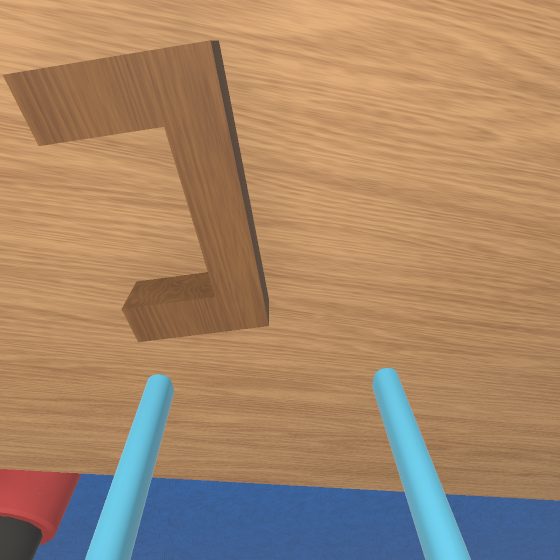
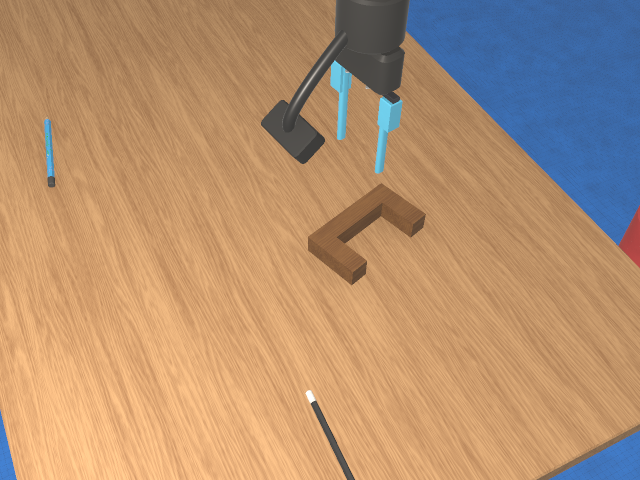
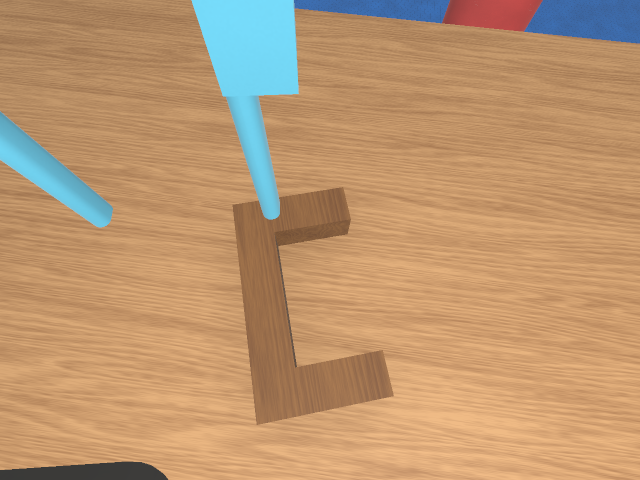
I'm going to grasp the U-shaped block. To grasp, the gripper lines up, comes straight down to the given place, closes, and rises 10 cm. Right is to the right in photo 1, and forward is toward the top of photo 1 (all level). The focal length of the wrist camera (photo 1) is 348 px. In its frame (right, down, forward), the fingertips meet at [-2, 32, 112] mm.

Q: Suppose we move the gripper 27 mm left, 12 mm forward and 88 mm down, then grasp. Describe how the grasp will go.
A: It's held firmly, and lifts cleanly.

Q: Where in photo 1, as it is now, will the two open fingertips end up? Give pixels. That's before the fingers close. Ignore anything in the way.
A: [154, 228] and [280, 225]
